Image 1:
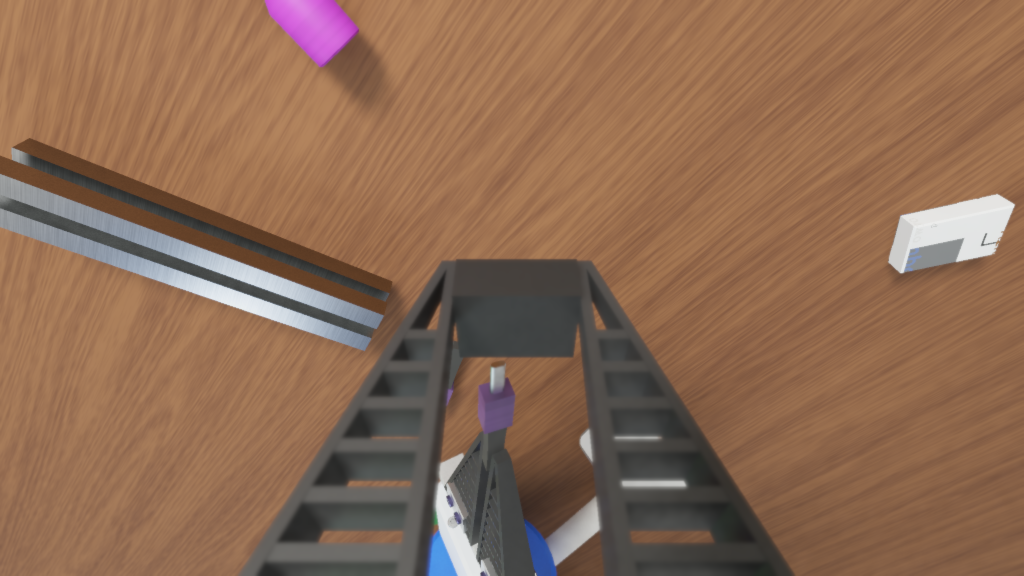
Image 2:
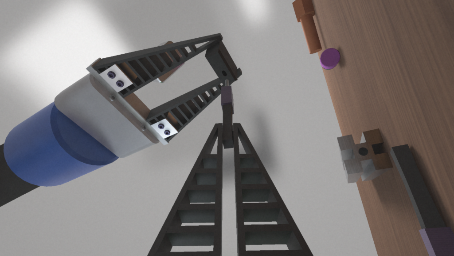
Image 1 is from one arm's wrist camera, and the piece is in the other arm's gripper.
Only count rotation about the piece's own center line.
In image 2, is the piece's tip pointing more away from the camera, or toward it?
away
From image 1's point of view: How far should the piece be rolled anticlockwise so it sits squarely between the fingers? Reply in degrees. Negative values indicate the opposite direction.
8
